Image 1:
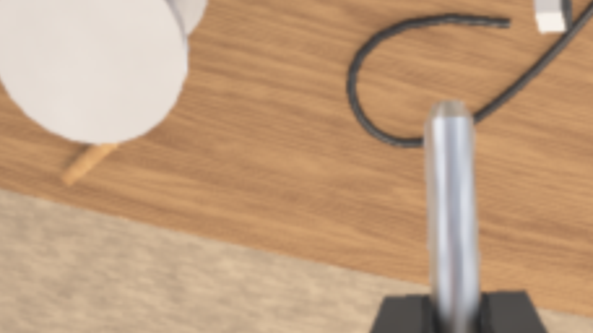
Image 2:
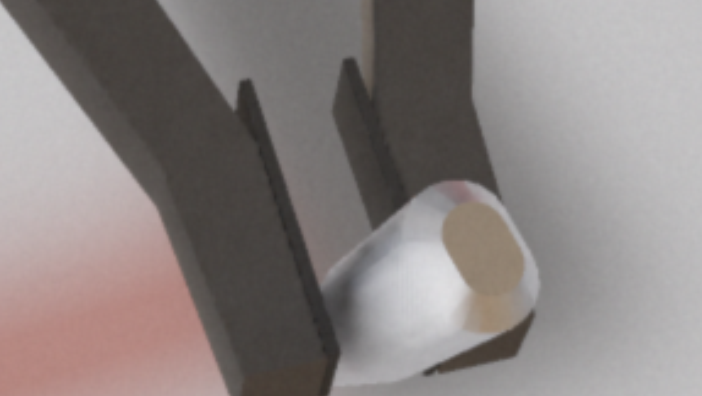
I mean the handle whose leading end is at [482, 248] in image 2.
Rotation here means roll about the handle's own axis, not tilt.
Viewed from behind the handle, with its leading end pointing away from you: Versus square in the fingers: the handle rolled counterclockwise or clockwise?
Clockwise

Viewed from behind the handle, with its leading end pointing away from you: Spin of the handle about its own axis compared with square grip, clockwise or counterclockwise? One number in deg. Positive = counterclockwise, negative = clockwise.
-15
